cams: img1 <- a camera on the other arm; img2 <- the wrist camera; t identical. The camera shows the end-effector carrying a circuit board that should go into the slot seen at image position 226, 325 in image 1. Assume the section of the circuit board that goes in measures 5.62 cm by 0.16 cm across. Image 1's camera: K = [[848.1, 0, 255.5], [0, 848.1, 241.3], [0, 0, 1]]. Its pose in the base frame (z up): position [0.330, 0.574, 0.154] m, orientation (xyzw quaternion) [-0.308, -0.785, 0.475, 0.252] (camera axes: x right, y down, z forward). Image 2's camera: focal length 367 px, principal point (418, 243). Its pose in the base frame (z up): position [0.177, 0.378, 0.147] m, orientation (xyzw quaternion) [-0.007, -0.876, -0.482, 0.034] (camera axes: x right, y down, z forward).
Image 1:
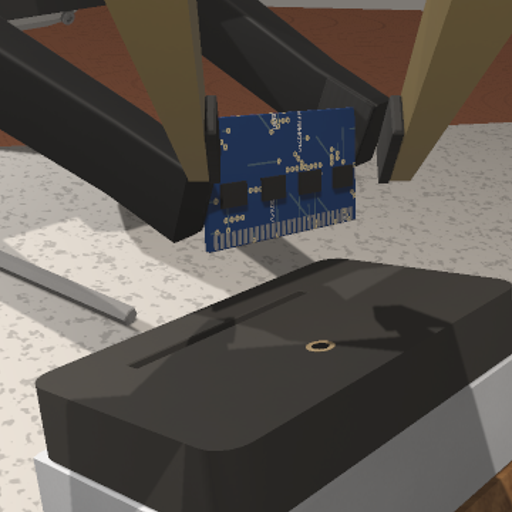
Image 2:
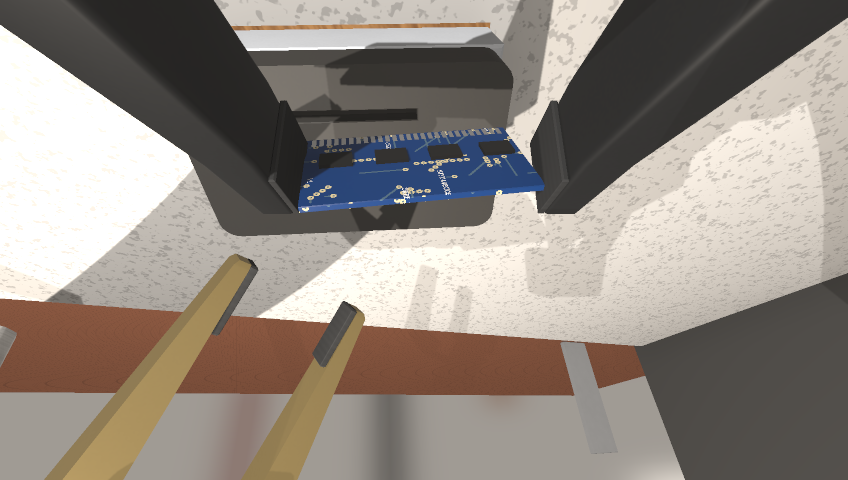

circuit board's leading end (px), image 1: (287, 234)
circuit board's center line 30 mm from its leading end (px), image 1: (284, 117)
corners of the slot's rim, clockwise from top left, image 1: (127, 365), (298, 290), (308, 291), (137, 368)
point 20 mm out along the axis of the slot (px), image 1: (216, 245)
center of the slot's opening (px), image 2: (326, 116)
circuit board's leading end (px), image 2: (408, 136)
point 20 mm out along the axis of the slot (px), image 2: (317, 145)
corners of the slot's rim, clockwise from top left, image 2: (230, 113), (417, 108), (417, 119), (234, 124)
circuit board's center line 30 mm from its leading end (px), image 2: (426, 195)
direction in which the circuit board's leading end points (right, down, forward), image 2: [-0.16, -0.66, 0.73]
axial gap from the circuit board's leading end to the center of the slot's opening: 16 mm
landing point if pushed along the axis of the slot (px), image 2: (405, 113)
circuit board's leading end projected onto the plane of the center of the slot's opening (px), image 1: (293, 295)
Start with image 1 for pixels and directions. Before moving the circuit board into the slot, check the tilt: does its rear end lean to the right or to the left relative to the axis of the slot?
right
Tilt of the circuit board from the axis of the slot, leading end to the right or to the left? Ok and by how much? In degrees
left, 4°
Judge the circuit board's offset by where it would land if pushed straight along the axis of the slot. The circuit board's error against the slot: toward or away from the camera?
Away
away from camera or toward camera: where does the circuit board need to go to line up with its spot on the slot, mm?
toward camera, 18 mm
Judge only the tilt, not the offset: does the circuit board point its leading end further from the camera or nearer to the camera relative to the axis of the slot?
nearer
